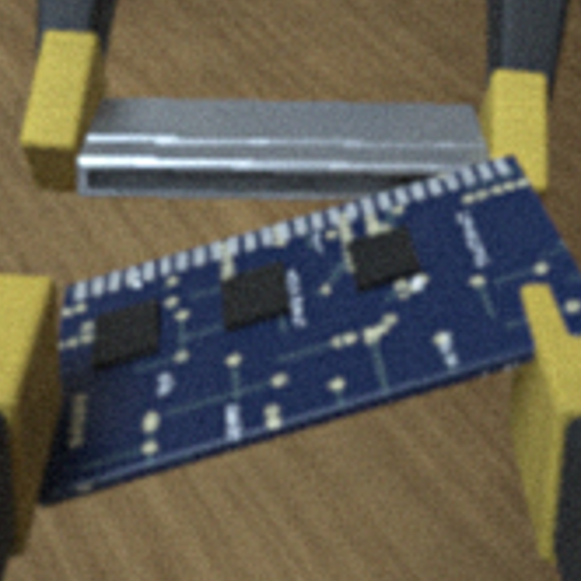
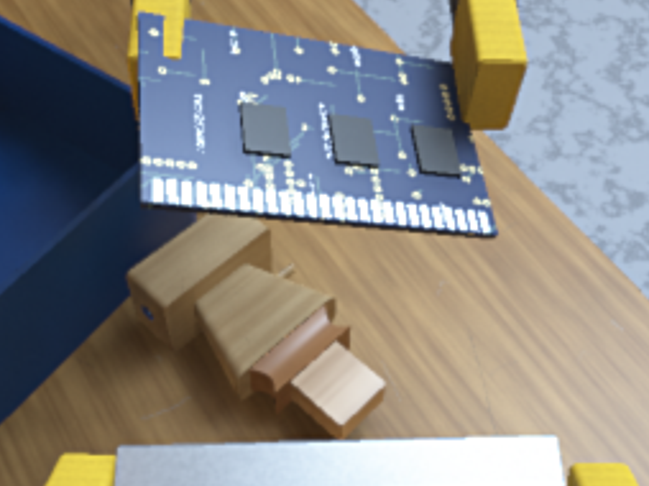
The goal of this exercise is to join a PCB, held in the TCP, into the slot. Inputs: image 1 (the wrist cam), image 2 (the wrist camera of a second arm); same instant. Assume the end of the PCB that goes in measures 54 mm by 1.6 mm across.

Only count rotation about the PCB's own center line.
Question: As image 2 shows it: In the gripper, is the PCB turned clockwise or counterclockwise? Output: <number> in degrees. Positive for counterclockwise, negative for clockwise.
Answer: -17
